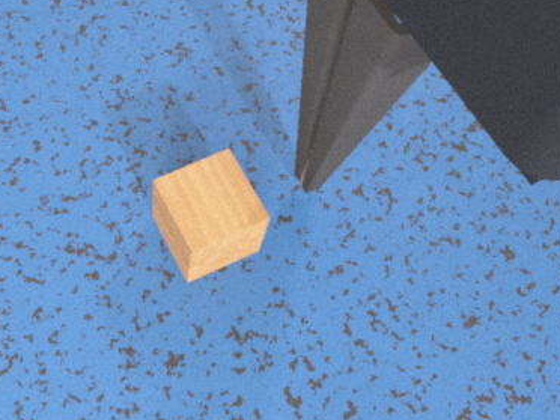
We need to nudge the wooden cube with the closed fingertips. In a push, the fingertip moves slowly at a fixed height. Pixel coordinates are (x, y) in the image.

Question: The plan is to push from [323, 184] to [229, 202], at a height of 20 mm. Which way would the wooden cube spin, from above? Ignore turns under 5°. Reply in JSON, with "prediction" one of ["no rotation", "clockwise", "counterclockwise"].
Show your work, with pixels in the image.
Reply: In the image, it goes mostly left.
The center of mass is at [207, 216]. Projected to the push's height, it's at [208, 209].
The push's line passes through the center of mass.
Pushing left, through the center of mass, slides it with almost no turn.
Answer: {"prediction": "no rotation"}
